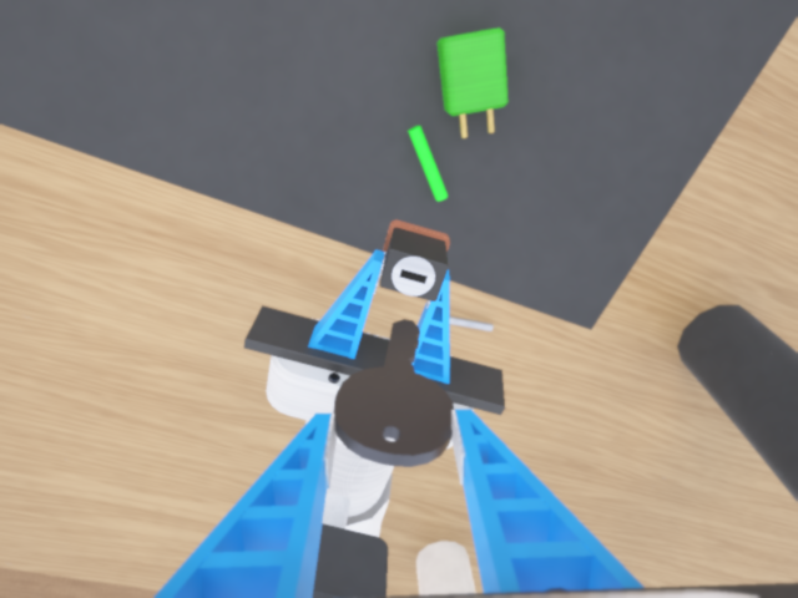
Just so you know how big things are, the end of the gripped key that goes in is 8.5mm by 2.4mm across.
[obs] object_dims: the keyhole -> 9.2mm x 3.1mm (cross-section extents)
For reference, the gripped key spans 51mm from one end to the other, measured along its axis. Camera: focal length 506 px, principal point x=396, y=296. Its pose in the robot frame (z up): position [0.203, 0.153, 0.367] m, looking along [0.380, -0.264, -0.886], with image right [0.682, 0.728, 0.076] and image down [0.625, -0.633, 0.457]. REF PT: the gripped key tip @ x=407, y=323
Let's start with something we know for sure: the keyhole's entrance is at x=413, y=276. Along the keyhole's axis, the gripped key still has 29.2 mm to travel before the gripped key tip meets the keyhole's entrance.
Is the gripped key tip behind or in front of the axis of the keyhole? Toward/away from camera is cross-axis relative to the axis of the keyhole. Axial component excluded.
Behind
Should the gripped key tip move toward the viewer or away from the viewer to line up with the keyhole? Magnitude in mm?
2.2 mm toward
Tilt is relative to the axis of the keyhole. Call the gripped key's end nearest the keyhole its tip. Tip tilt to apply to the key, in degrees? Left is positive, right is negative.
+3°
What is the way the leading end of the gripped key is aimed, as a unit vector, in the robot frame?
[0.08, 0.16, -0.98]
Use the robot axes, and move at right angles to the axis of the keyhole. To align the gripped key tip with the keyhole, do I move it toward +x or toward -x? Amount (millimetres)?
0.9 mm -x
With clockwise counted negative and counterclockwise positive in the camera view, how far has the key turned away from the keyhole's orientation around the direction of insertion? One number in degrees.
+7°
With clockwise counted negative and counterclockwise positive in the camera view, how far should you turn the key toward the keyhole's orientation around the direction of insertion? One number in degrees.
-7°
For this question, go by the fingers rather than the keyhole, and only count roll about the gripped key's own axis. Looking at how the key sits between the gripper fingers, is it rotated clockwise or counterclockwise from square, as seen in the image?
Clockwise
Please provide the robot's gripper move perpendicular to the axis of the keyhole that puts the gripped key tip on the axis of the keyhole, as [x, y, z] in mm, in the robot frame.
[-0.9, 2.2, 0.1]
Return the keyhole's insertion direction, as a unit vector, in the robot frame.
[0.11, 0.07, -0.99]
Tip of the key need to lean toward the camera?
No
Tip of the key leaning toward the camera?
Yes
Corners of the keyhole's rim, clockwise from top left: x=401, y=268, x=427, y=276, x=425, y=284, x=399, y=276
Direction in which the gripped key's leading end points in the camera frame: [0.10, -0.50, 0.86]
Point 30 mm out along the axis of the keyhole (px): x=411, y=318
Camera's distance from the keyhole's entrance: 17.2 cm
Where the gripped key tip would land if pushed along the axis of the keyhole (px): x=410, y=282
